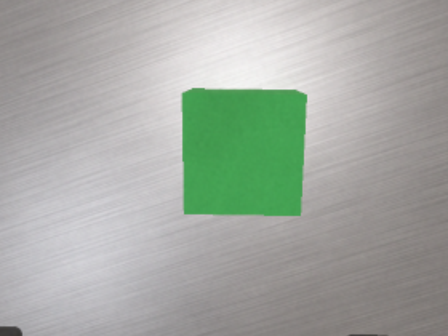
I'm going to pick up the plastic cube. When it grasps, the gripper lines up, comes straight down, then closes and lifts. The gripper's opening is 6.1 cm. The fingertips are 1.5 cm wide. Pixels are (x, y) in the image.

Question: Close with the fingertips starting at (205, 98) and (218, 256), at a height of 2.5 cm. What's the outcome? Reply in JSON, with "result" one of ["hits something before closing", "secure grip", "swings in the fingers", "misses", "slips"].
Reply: {"result": "hits something before closing"}
